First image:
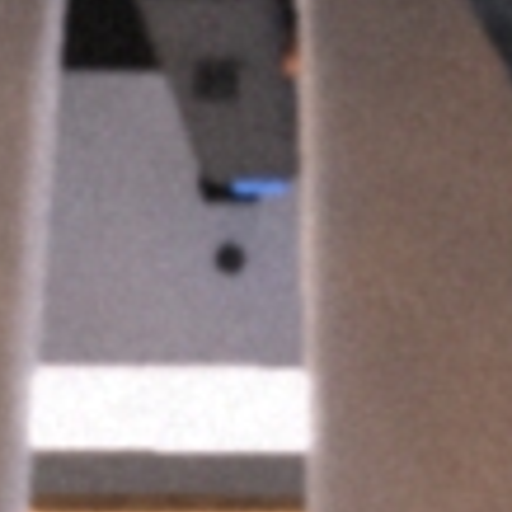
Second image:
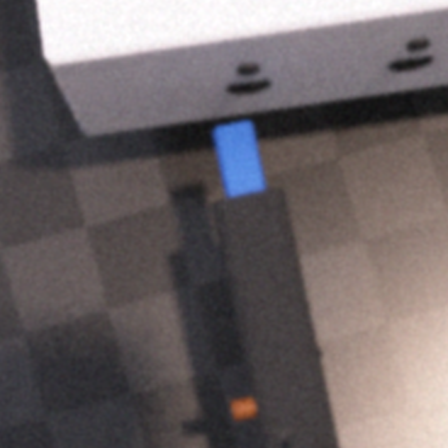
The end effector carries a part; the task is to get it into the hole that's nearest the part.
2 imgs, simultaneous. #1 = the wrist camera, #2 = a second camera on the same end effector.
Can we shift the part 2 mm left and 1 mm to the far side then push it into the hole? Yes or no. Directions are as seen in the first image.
No. Tilt the part's tail end 3.9° right, pivoting on its tip. Then make that move, and push it straight in.
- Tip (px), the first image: (260, 177)
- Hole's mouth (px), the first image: (230, 183)
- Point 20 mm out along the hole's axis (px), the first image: (223, 86)
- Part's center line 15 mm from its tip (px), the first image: (240, 105)
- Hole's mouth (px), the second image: (248, 86)
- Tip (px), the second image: (232, 127)
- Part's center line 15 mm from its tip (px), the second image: (268, 294)
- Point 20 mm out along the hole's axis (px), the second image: (280, 310)
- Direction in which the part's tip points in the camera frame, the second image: [-0.21, -0.98, 0.06]
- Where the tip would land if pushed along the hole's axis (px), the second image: (226, 87)
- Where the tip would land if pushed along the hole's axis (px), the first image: (261, 192)
